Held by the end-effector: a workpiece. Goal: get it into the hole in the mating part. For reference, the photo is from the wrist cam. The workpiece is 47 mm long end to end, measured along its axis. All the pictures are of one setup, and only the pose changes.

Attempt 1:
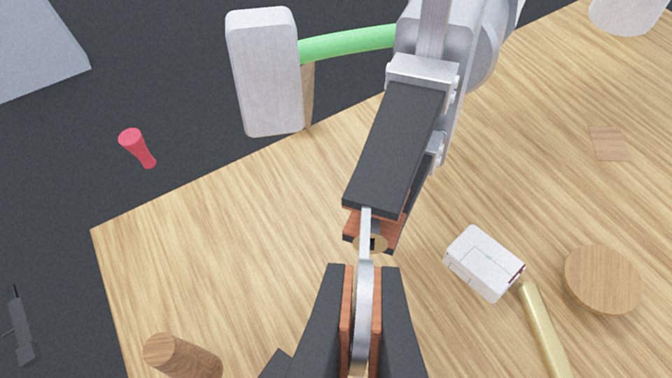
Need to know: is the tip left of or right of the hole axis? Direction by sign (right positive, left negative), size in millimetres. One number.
-2.1
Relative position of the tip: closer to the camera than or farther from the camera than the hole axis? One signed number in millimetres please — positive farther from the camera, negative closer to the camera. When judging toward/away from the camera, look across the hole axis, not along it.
-31.9
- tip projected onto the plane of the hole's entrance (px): (367, 184)

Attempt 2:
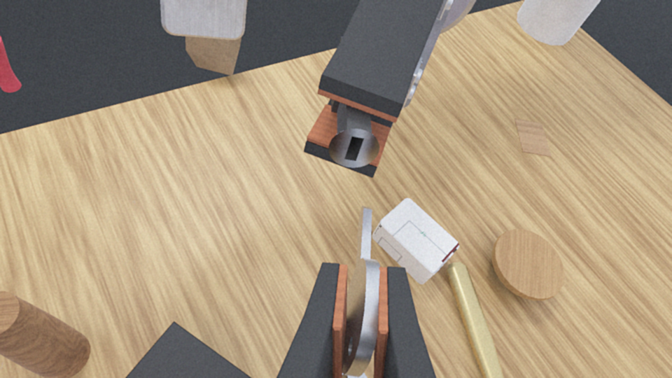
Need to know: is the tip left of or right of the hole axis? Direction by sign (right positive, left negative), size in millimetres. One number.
+2.1
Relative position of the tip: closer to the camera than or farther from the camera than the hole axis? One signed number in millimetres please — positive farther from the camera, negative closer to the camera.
+23.7
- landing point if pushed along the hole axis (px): (365, 208)

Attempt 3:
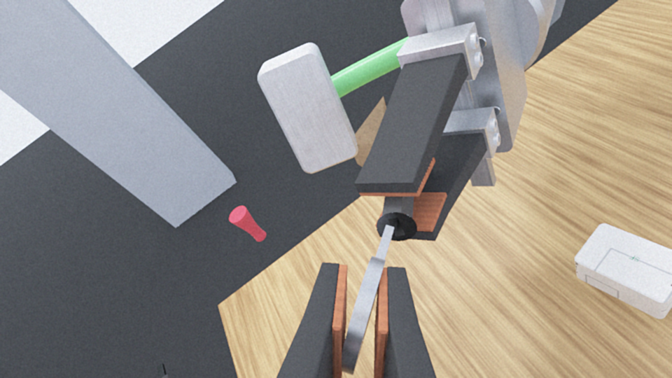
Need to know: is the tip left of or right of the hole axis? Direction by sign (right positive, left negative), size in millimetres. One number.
-2.1
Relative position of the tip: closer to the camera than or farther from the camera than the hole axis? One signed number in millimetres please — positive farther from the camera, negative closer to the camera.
-4.8
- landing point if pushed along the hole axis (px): (391, 215)

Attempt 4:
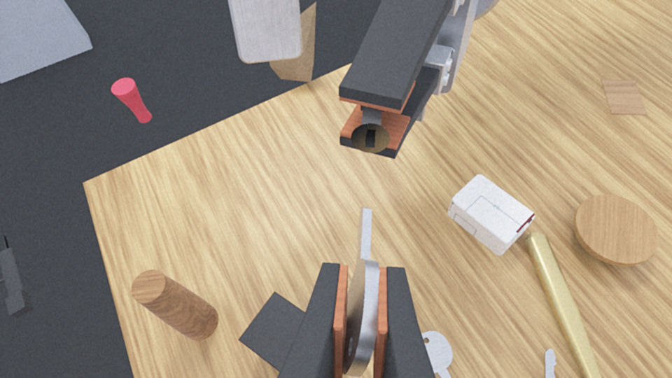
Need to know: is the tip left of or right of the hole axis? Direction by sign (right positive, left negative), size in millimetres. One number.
-0.1
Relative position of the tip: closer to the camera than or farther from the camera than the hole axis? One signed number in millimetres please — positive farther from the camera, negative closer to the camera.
+3.6
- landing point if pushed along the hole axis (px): (369, 146)
